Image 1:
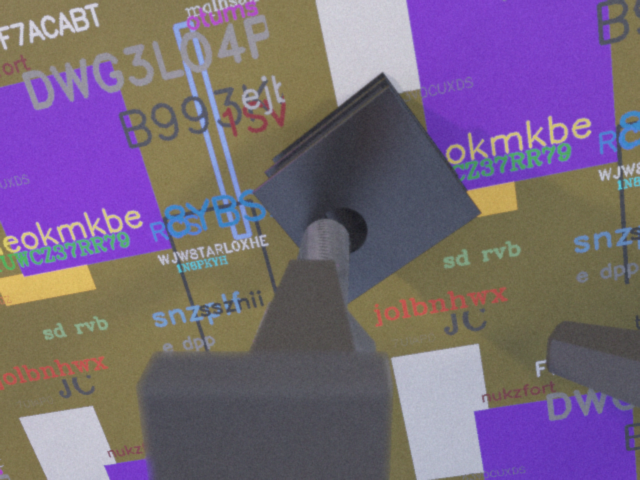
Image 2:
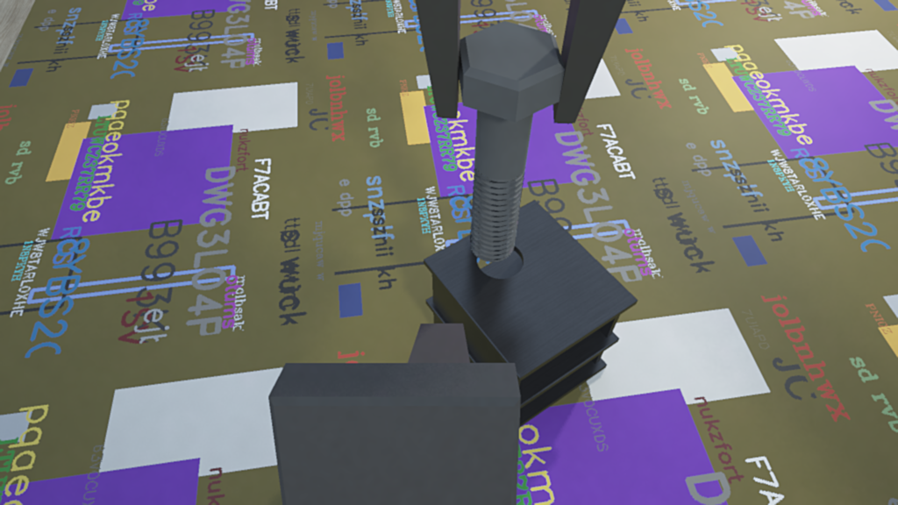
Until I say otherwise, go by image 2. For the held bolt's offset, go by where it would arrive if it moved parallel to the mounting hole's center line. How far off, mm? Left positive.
4 mm
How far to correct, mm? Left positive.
-4 mm
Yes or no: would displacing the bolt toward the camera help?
Yes
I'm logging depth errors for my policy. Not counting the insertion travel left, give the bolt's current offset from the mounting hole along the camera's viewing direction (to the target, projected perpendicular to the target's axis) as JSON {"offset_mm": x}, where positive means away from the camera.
{"offset_mm": 6}
